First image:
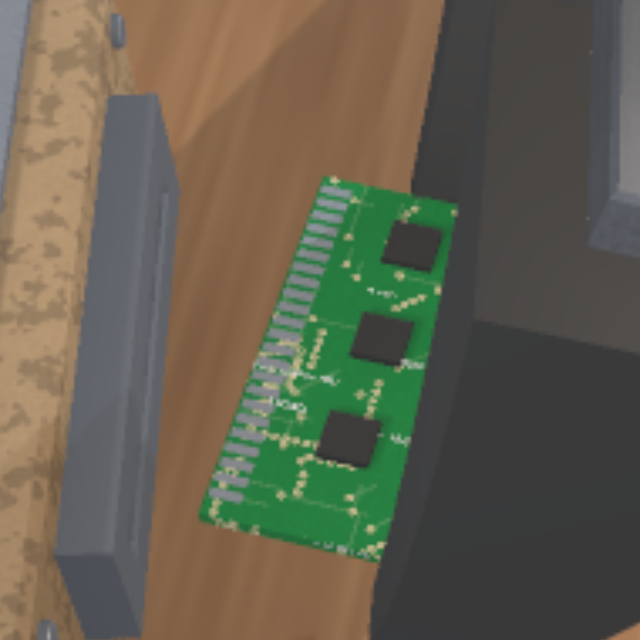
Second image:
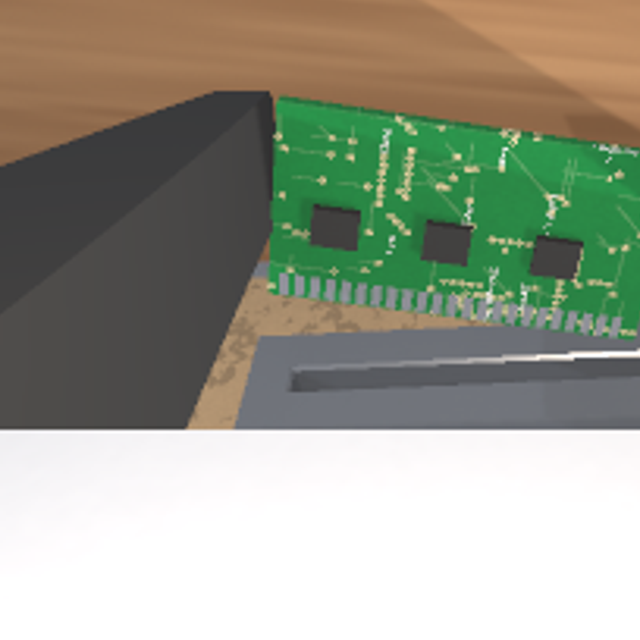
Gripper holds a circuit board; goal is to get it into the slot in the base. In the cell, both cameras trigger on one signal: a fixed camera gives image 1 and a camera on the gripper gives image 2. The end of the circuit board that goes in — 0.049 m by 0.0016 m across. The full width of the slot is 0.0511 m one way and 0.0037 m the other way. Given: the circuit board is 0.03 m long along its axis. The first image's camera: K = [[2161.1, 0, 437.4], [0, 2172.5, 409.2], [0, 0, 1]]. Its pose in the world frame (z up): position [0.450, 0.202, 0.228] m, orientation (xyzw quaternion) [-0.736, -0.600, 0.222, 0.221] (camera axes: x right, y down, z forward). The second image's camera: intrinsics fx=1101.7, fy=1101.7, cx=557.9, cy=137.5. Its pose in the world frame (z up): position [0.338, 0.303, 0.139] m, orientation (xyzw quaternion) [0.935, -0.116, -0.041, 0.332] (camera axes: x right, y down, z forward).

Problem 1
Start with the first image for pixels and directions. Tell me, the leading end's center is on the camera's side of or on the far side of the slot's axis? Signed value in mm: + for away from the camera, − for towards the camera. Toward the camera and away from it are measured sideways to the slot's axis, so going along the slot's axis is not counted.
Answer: 0
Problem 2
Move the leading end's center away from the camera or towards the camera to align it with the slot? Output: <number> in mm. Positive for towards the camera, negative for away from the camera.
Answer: 0
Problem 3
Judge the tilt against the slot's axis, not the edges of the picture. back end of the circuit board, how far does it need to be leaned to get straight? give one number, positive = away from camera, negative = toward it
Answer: +4°
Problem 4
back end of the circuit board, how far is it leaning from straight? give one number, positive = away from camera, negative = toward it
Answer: -4°
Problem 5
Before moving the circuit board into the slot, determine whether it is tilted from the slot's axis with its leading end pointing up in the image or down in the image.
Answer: Up
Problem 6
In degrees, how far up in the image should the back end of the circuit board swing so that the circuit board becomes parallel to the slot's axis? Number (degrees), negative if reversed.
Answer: 15
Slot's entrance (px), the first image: (150, 351)
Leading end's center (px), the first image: (264, 338)
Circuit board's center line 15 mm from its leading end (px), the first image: (393, 367)
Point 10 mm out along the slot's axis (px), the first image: (238, 348)
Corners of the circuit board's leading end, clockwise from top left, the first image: (321, 178), (321, 187), (199, 517), (199, 509)
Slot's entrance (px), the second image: (469, 371)
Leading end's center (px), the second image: (454, 314)
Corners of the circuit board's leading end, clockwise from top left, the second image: (274, 287), (629, 333), (629, 341), (271, 295)
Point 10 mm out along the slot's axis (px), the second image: (460, 324)
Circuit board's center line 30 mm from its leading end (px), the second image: (485, 128)
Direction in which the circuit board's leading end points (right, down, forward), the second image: [-0.18, 0.83, 0.54]
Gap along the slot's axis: 13 mm
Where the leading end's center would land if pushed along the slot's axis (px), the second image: (466, 376)
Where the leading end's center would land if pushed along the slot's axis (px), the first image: (148, 344)
